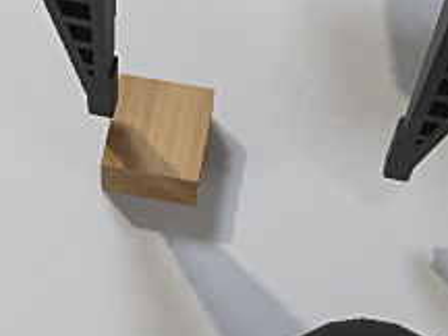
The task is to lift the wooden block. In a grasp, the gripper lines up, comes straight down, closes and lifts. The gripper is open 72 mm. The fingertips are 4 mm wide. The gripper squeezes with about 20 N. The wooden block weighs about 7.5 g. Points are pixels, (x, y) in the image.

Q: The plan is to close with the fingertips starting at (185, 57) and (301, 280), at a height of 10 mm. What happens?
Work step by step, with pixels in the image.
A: Way in: clear.
The fingers overlap it by 7 mm from their tips.
They only catch its edge, so the first finger pushes it aside.
Answer: A finger catches its edge, and pushes it aside.
